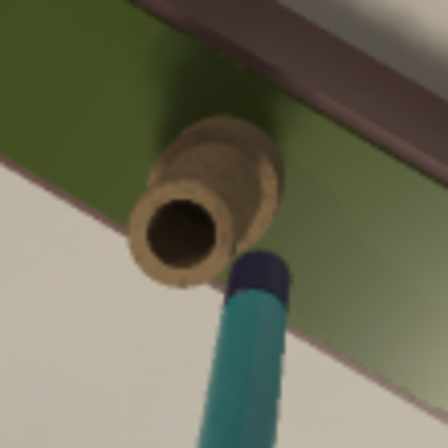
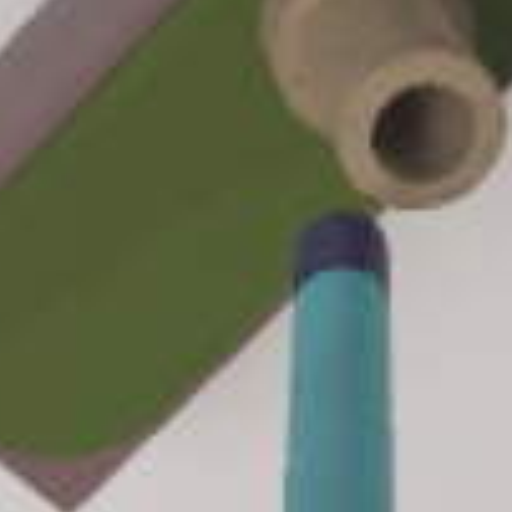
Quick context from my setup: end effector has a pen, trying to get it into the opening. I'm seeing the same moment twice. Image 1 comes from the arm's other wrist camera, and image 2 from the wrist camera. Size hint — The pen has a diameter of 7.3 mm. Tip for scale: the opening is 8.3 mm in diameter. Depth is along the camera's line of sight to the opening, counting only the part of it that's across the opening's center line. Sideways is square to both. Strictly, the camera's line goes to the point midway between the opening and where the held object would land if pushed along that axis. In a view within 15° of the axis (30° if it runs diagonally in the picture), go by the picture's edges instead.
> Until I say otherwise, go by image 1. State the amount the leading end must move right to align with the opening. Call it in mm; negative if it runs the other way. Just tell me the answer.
-10
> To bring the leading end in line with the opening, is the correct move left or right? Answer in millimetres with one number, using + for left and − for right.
10
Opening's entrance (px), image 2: [423, 134]
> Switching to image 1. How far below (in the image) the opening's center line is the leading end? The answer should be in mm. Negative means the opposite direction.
4
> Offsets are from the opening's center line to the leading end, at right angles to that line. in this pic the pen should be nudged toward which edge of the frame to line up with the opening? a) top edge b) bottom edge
a
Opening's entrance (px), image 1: [181, 234]
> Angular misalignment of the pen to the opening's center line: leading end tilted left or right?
Left
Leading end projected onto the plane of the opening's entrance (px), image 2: [337, 236]
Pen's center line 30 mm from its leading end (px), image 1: [241, 409]
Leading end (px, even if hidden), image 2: [342, 247]
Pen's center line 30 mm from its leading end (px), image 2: [340, 436]
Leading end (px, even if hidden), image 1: [259, 275]
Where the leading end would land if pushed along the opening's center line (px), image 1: [262, 270]
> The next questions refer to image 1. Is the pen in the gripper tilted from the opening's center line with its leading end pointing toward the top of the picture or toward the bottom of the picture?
Up
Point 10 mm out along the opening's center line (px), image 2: [450, 180]
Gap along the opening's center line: 2 mm
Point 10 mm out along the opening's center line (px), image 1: [164, 257]
